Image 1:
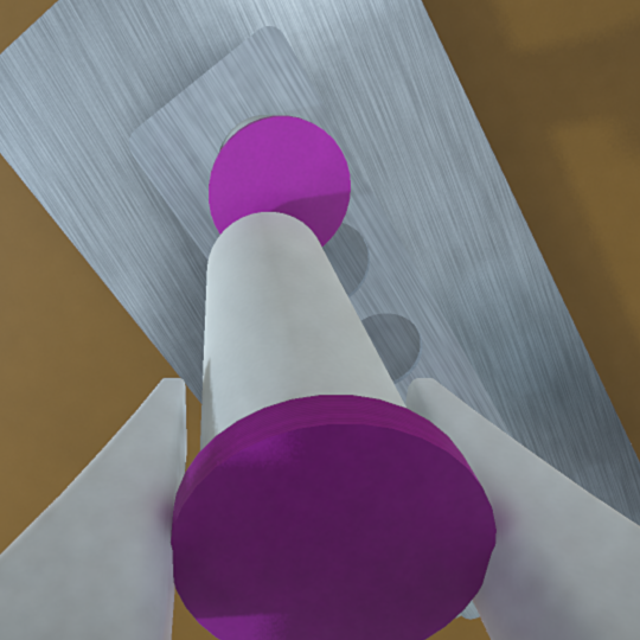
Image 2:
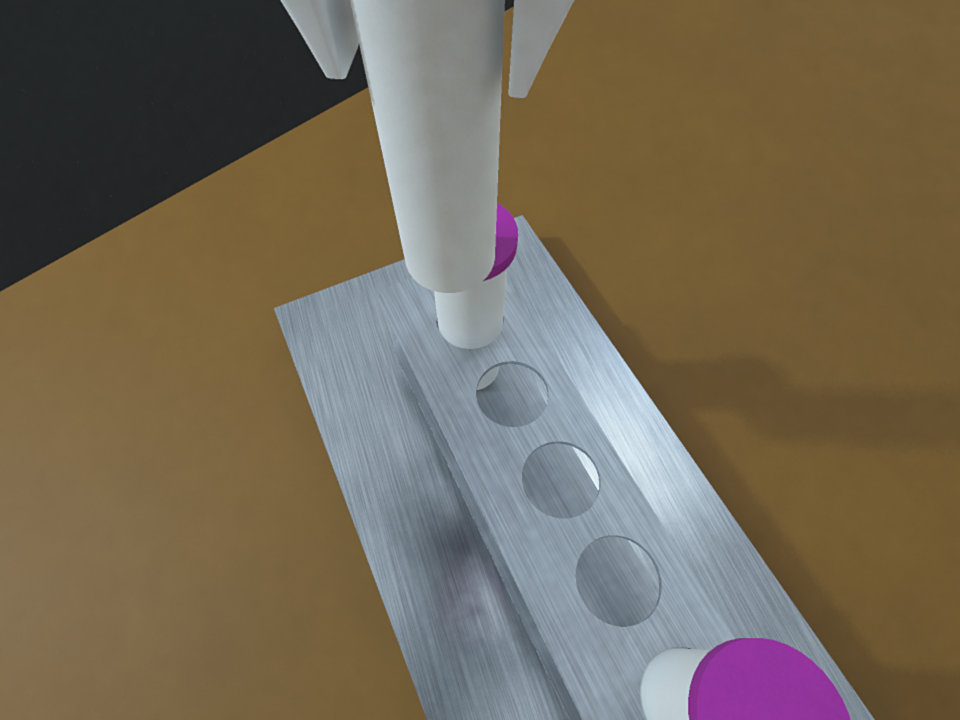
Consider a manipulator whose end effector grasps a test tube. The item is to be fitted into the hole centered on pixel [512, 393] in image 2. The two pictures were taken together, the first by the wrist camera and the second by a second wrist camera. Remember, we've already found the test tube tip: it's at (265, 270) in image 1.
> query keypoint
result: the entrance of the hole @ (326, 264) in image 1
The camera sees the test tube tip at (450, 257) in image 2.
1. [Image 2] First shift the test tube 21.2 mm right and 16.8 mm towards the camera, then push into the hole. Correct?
No. Tilt the test tube's back end 2.1° away from the camera, pivoting on its tip. Then make that move, and guide it straight in.
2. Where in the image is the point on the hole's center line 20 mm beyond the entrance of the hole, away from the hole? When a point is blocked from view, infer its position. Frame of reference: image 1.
(337, 283)
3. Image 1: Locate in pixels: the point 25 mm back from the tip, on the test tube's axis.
(274, 312)
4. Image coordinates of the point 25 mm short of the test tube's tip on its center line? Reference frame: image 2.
(444, 194)
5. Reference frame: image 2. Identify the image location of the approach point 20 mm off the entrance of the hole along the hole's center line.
(515, 368)
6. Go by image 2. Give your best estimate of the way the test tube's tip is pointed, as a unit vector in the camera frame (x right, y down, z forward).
[0.01, 0.43, 0.90]
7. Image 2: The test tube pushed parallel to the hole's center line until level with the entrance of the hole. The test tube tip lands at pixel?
(456, 351)
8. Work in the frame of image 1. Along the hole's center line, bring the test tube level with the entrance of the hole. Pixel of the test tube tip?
(252, 219)
